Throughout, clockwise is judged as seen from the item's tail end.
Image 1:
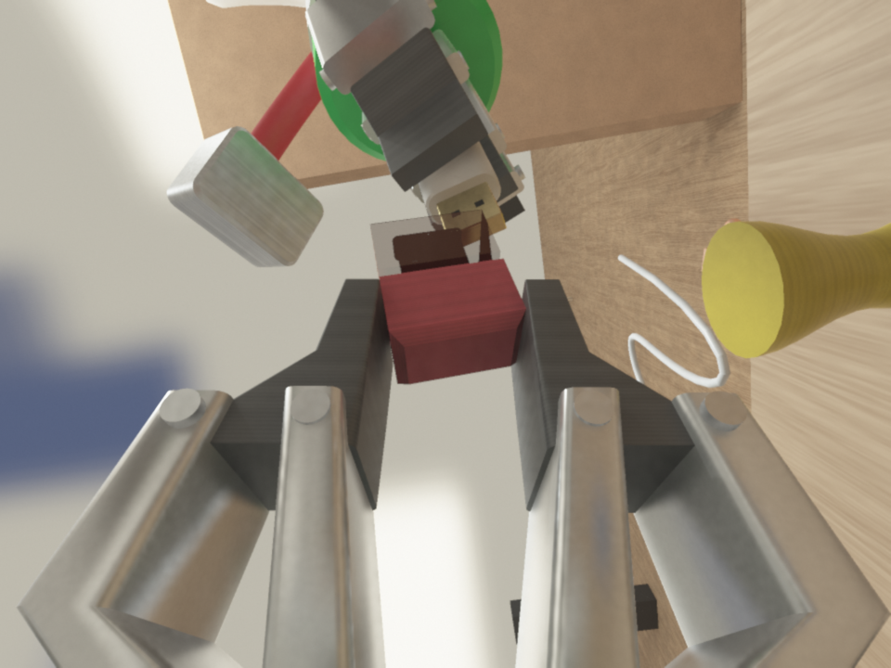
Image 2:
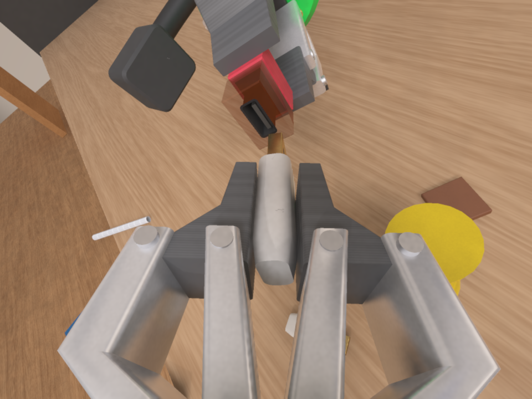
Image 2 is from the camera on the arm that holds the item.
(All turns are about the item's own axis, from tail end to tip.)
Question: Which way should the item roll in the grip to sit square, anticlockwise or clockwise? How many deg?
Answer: clockwise, 11°
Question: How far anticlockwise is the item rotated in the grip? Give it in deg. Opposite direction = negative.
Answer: 11
